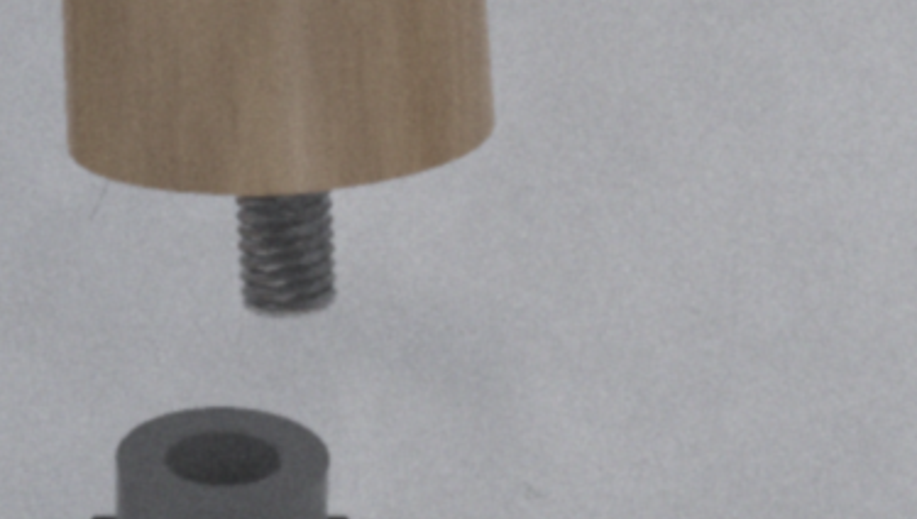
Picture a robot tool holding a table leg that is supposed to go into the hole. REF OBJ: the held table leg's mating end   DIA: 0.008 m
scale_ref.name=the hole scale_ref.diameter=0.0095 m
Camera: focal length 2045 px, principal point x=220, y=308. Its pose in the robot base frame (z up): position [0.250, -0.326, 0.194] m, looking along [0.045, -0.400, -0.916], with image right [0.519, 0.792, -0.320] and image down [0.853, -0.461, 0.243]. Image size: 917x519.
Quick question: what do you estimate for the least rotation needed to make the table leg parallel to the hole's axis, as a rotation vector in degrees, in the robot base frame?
[1, 2, -5]
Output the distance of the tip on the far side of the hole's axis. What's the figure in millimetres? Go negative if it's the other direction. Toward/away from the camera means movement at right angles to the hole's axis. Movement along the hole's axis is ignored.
+6
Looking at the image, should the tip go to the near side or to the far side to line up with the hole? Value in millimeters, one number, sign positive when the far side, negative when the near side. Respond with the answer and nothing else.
-6
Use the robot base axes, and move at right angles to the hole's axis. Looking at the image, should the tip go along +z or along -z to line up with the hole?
+z
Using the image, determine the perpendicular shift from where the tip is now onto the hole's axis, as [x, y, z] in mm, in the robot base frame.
[-1.1, -3.2, 6.7]
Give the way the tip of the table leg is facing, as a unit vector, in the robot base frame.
[0.84, -0.52, -0.12]
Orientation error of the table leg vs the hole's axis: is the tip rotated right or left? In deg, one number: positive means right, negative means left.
+4
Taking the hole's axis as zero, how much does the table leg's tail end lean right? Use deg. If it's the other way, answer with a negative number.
-4
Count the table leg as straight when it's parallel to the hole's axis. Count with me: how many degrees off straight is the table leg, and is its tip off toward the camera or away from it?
3 degrees, toward the camera.
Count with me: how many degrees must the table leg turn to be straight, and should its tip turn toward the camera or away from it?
3 degrees, away from the camera.
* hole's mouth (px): x=222, y=455
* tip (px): x=289, y=302
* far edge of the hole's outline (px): x=224, y=428
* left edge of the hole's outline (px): x=164, y=454
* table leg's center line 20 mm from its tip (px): x=276, y=63
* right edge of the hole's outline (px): x=280, y=457
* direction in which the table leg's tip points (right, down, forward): [0.06, 0.93, 0.36]
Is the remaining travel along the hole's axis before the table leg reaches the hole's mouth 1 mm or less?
no
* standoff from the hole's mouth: 11 mm
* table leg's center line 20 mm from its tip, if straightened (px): x=296, y=67
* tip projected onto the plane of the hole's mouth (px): x=285, y=425
